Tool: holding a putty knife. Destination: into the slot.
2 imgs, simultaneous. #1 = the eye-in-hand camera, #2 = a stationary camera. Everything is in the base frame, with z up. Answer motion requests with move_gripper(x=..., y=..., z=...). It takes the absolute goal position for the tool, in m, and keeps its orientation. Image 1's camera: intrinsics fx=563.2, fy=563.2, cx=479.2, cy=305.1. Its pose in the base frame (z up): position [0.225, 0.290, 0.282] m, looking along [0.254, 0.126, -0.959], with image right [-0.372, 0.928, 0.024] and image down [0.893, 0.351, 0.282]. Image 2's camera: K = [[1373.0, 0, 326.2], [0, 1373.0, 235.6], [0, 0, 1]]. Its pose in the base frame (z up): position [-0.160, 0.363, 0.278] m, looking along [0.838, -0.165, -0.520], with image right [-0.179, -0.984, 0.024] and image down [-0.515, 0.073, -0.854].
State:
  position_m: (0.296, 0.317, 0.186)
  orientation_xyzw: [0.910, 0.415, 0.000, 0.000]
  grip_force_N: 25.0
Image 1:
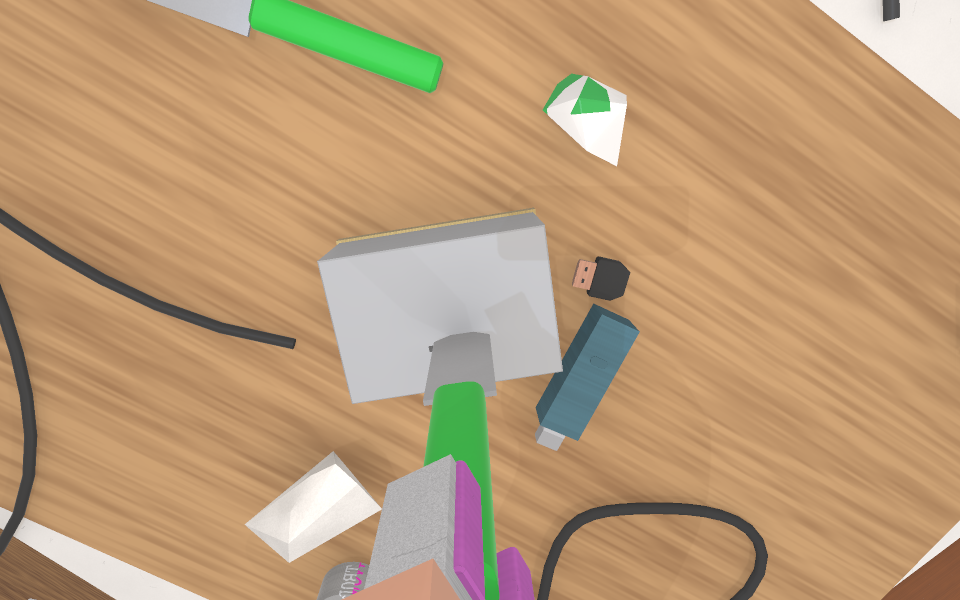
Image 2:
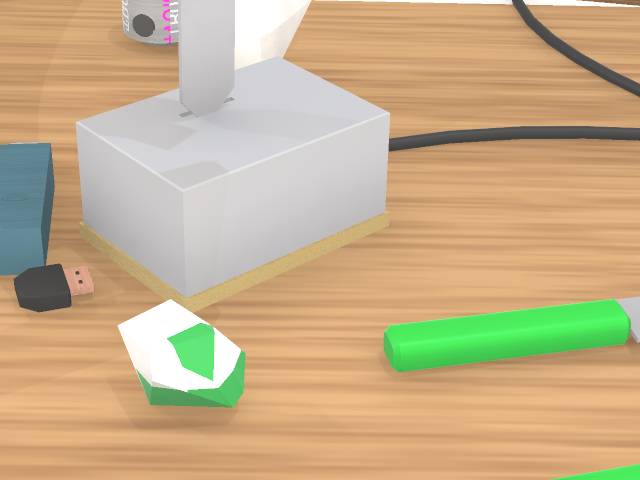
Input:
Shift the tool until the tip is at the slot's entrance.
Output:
move_gripper(x=0.302, y=0.317, z=0.186)
